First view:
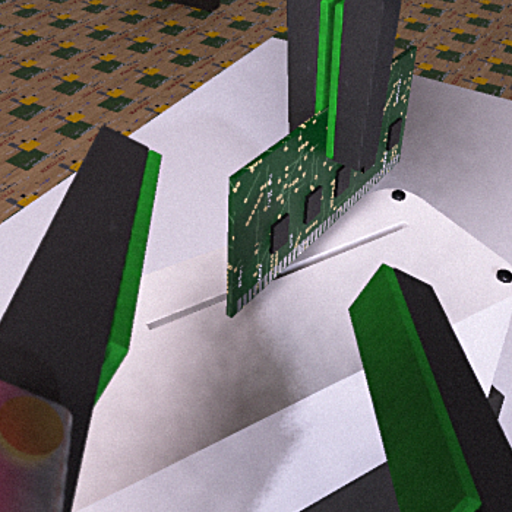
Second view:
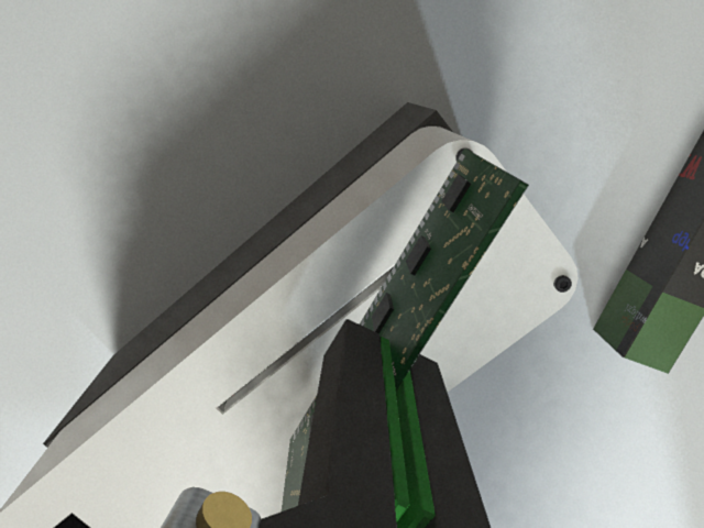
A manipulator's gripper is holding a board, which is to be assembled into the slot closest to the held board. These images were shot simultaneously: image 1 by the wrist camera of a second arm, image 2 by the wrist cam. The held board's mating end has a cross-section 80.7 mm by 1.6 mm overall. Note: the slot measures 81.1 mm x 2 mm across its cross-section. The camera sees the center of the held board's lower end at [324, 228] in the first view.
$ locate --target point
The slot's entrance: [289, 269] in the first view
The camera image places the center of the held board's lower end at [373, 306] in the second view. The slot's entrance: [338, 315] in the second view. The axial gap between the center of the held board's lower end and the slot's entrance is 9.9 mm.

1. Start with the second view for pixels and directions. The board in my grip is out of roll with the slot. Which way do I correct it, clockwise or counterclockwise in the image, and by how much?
Clockwise, by 21.1°.
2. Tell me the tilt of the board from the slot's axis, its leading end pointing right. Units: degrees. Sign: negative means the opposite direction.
0.5
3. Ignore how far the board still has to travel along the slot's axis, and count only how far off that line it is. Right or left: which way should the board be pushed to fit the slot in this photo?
It should be pushed to the left.
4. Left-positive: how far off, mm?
-8 mm
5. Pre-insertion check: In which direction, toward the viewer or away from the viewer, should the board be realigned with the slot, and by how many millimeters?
Away from the viewer, 6 mm
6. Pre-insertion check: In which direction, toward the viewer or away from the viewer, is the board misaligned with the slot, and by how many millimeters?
Toward the viewer, 6 mm
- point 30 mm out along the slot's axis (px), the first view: [298, 174]
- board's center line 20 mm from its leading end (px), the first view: [331, 164]
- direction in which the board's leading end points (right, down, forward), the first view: [-0.01, 0.87, 0.50]
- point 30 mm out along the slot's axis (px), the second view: [340, 375]
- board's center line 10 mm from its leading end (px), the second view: [376, 325]
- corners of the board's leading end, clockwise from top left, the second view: [460, 155], [466, 158], [299, 435], [293, 433]
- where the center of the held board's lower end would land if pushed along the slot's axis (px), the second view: [370, 291]
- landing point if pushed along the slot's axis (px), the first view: [321, 257]
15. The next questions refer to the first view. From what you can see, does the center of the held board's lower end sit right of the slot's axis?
yes
